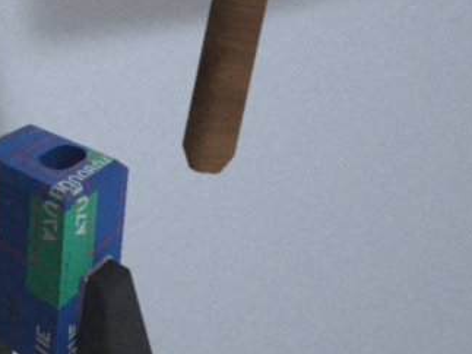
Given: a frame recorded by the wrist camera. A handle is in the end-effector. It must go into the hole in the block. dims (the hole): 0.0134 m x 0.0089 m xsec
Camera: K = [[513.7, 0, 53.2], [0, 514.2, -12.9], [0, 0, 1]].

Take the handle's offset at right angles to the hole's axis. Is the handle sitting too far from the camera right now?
No

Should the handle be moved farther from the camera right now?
Yes

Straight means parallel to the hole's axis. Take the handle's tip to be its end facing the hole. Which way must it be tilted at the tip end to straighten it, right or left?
right

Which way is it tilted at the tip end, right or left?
left

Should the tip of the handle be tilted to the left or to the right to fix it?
The tip should be tilted to the right.

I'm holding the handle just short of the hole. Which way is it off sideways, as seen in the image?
Right.

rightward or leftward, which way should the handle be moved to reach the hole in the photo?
leftward

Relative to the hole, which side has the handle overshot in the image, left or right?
Right

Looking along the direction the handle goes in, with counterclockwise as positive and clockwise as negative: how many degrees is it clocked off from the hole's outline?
-31°

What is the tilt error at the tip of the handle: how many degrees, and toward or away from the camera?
7° toward the camera

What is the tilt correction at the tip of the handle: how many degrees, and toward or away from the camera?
7° away from the camera

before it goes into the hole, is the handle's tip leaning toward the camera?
yes
